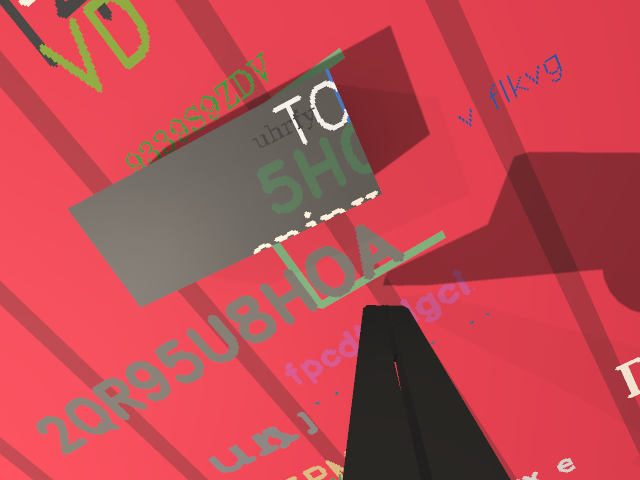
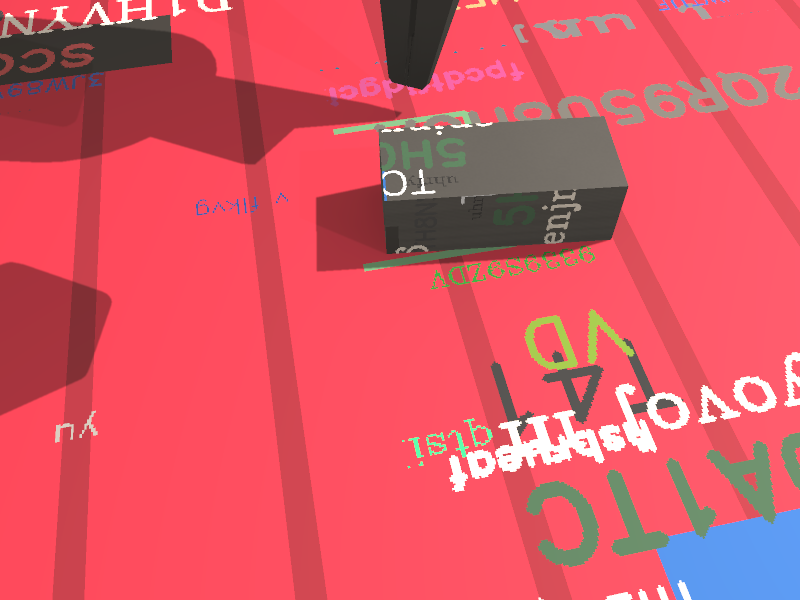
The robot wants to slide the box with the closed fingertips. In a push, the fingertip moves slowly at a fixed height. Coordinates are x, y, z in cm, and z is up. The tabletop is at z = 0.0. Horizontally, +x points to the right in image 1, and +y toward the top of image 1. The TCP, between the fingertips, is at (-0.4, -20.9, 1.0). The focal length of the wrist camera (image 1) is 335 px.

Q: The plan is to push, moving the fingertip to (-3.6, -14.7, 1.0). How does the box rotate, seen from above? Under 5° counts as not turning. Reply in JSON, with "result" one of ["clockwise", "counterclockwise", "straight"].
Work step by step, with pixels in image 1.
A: The push goes from (384, 309) to (270, 88).
In image 1, it goes mostly up.
The center of mass is at (235, 192).
The push's line passes right of the center of mass.
Pushing up, right of the center of mass, turns it counterclockwise.
Answer: {"result": "counterclockwise"}
